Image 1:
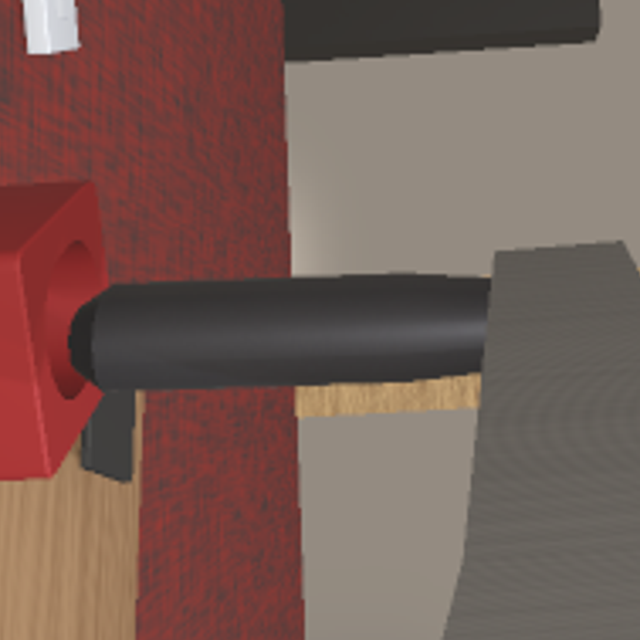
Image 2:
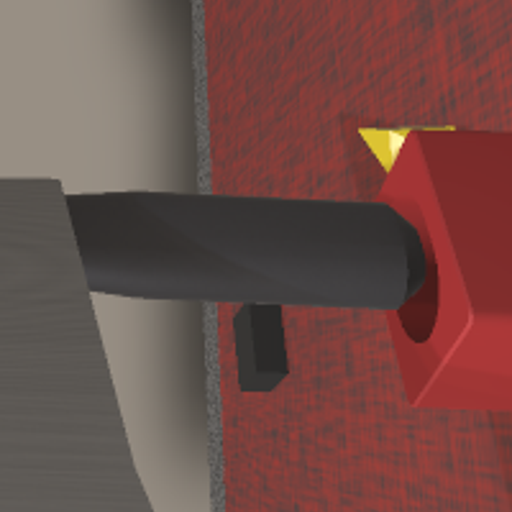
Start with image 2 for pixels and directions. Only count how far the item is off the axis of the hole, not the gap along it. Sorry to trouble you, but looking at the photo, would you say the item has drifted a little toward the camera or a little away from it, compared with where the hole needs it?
toward

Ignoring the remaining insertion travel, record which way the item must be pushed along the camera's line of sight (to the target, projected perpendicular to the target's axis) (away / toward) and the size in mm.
Away, 2.3 mm

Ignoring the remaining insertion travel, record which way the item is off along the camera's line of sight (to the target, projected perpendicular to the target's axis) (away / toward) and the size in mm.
Toward, 2.3 mm

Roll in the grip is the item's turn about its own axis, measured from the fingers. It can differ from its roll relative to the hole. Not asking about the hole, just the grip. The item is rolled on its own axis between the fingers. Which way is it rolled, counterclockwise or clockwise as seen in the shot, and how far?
Clockwise, 16°

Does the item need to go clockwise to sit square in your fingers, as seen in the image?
No

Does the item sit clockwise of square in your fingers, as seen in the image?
Yes

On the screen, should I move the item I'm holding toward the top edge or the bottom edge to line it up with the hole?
bottom
